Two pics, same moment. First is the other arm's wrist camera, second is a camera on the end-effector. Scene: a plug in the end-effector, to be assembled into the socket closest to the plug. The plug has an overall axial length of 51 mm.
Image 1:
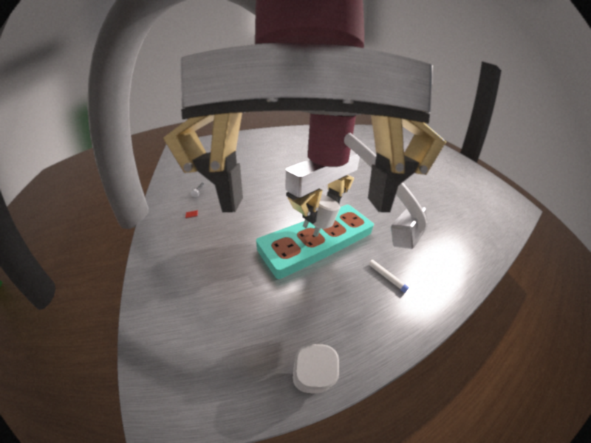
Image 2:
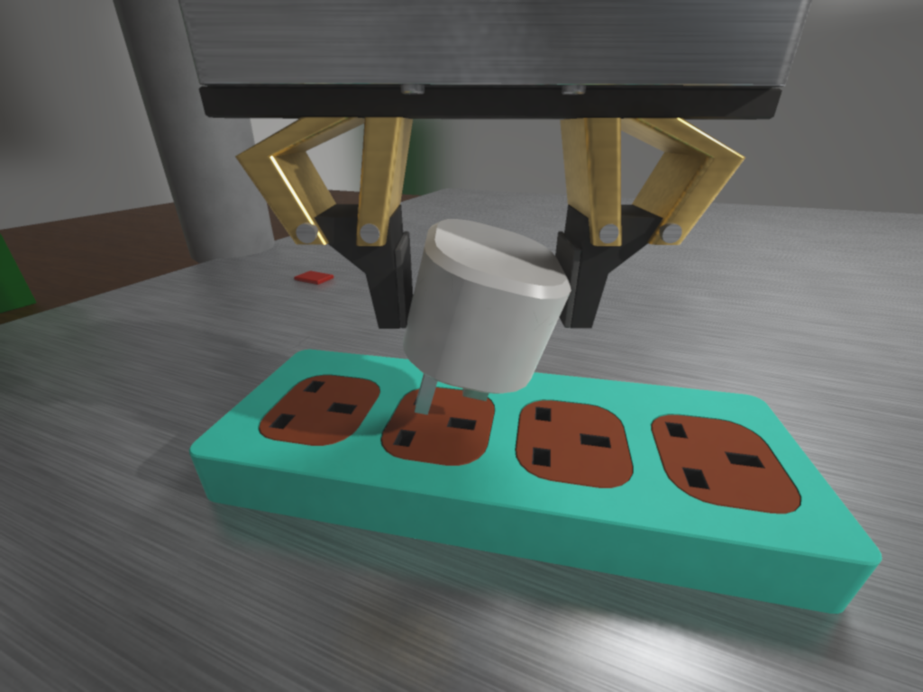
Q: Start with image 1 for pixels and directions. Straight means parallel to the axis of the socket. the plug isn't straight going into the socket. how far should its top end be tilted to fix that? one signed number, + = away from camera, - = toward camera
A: -9°

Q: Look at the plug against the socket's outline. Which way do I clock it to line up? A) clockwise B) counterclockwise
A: A

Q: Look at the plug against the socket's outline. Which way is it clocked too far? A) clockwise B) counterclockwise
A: B

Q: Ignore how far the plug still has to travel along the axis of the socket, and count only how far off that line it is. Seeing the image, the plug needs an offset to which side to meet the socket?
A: The left

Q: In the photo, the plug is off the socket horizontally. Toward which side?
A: The right side

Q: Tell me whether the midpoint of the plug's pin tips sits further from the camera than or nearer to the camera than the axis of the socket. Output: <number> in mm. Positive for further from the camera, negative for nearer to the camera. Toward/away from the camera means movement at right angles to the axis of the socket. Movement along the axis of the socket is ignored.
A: 3.0

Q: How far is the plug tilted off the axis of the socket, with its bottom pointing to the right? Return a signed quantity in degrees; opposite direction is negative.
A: -13
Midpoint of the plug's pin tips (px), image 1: (313, 229)
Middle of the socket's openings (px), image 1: (310, 237)
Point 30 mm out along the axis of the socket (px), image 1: (312, 221)
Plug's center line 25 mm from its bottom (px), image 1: (319, 216)
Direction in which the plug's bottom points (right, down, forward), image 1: [-0.28, 0.82, 0.50]
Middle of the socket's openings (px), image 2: (440, 420)
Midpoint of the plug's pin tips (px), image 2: (452, 391)
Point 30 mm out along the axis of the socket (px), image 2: (438, 344)
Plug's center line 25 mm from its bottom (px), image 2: (473, 328)
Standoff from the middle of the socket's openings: 12.6 mm
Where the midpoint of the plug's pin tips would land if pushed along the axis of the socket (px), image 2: (452, 421)
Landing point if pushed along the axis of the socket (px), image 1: (313, 236)
